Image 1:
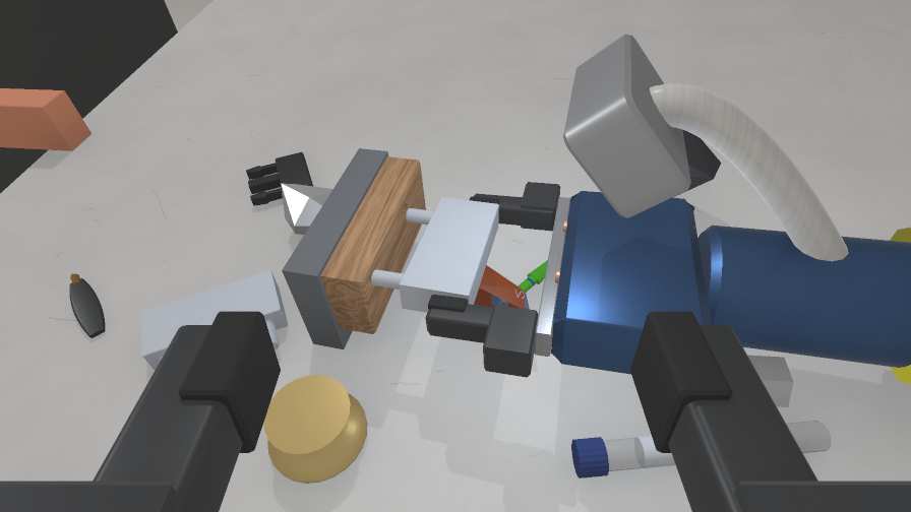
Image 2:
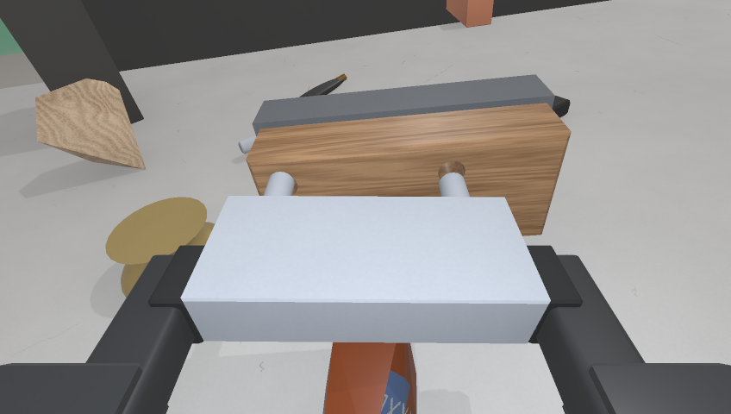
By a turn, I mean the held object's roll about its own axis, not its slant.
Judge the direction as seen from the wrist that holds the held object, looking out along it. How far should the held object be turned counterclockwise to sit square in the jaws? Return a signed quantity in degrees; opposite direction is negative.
0
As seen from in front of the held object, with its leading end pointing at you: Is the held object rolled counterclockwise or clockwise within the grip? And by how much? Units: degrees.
0 degrees
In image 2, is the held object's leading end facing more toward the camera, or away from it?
Away
